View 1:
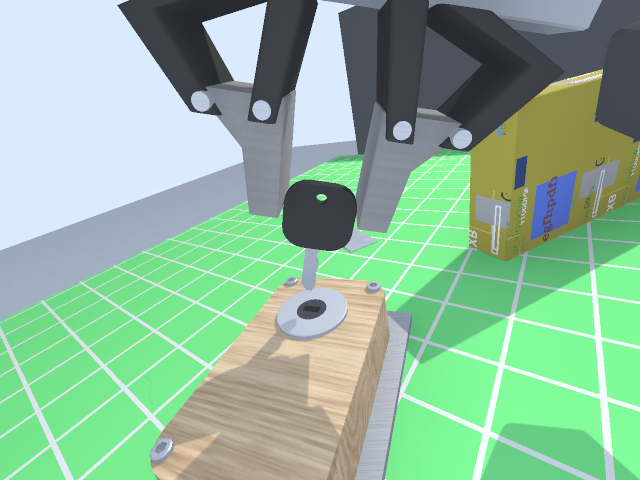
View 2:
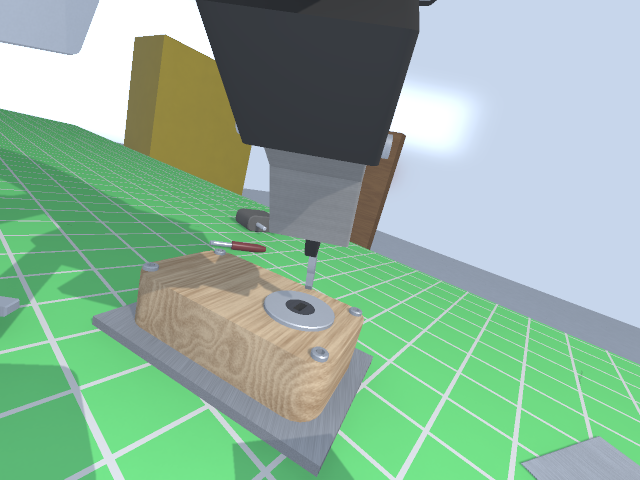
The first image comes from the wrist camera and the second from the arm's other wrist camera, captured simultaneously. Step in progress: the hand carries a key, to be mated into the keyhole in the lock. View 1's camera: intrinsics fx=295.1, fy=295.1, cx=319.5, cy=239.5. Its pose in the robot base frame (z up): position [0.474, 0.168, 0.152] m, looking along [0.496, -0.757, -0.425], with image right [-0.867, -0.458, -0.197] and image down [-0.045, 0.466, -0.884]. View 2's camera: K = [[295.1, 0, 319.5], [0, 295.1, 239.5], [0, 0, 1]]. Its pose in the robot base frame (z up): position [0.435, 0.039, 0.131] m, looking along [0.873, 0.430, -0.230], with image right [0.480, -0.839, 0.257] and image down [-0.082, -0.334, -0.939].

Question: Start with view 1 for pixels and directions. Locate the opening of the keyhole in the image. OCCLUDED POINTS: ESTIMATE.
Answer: (311, 308)
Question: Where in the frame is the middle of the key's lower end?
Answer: (309, 287)
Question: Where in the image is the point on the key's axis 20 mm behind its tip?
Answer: (314, 247)
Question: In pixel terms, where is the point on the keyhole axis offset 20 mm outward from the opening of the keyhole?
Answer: (300, 268)
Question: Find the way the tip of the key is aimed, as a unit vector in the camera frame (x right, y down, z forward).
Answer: [-0.12, 0.84, 0.53]
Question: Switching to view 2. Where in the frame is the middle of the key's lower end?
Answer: (308, 287)
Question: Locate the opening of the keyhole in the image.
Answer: (300, 306)
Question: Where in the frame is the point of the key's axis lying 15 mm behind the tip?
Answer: (312, 257)
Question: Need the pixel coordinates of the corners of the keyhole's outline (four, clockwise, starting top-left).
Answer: (292, 308), (300, 302), (307, 305), (299, 311)
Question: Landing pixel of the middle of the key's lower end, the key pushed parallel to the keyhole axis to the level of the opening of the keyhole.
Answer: (303, 308)
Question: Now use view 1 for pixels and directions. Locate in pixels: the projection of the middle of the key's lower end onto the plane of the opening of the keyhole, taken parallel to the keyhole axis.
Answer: (313, 306)
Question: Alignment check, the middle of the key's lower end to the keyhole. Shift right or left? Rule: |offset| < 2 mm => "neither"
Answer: neither
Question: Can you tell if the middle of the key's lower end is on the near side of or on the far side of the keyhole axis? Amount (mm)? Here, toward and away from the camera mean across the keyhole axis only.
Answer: 1 mm to the far side
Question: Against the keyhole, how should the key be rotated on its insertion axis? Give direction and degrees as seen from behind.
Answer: Clockwise 18°
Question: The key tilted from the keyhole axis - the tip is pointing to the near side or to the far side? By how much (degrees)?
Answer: 10 degrees to the far side
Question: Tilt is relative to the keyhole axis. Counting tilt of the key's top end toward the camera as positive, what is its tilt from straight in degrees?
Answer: 10°
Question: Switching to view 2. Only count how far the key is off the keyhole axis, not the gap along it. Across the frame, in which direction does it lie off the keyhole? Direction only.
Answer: right
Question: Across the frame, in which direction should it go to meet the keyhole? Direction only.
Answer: left
